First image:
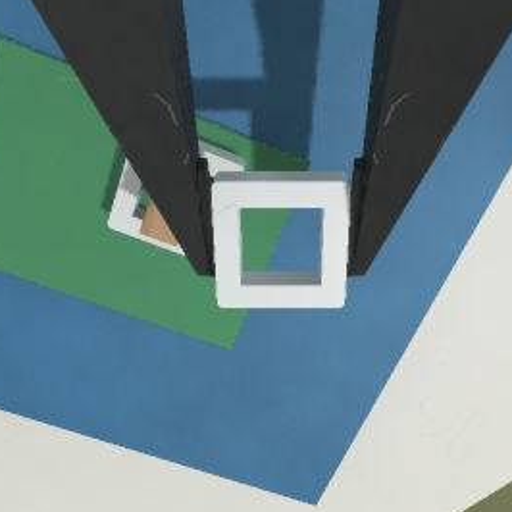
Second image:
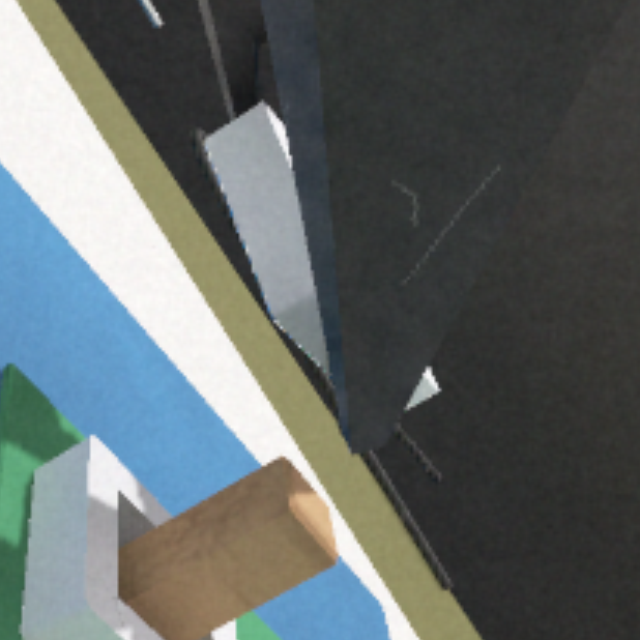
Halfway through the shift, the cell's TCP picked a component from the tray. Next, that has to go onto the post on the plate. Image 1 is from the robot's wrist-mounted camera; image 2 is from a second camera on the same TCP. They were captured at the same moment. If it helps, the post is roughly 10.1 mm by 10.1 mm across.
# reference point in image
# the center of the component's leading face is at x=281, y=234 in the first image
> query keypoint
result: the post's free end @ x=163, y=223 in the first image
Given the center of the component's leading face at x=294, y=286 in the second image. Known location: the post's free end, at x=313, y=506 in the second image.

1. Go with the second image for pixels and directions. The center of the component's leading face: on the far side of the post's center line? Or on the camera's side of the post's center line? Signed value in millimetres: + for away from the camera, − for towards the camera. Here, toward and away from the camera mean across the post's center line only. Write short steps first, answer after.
The second image: leading end at x=294, y=286, post at x=313, y=506
The first image: leading end at x=281, y=234, post at x=163, y=223
Let g be the gap along the axis, d the offset away from the second image's camera, and s the offset downward in the second image
s ≈ -24.0 mm
In the second image it looks 11.3 mm out along the axis: 0.97 g + 0.26 d + 0.02 s = 11.3
In the first image it looks 26.2 mm across the axis (right is positive): 0.89 d - 0.46 s = 26.2
Solving: g = 7.6 mm, d = 17.0 mm
Answer: 17.0
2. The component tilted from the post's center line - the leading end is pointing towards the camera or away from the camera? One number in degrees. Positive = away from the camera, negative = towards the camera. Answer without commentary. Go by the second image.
0
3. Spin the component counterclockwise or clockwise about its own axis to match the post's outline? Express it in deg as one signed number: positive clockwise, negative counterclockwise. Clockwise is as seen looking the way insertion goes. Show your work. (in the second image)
Across its leading end, its midline runs from x=259, y=202 to x=331, y=379
Matched to the post, that would run from x=282, y=231 to x=307, y=351
So it's rolled about 22° counterclockwise
Answer: 22
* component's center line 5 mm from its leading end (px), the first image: x=281, y=241
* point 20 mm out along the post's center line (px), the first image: x=149, y=253
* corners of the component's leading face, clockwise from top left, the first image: x=214, y=170, x=347, y=170, x=341, y=292, x=220, y=292
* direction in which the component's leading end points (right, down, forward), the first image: [0.00, -0.50, 0.86]
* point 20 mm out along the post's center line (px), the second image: x=464, y=422
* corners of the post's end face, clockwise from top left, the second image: x=289, y=459, x=328, y=506, x=338, y=554, x=297, y=507
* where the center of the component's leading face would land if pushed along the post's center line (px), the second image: x=243, y=318
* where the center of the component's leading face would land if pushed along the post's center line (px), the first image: x=281, y=223
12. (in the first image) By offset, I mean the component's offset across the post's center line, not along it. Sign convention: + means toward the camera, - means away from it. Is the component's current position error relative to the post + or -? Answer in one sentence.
The error is +.
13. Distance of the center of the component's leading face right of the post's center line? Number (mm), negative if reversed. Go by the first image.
28.5
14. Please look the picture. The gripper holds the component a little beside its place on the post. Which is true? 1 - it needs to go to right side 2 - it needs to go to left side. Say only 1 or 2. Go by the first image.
2
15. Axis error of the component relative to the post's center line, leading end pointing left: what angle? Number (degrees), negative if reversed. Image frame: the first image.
0
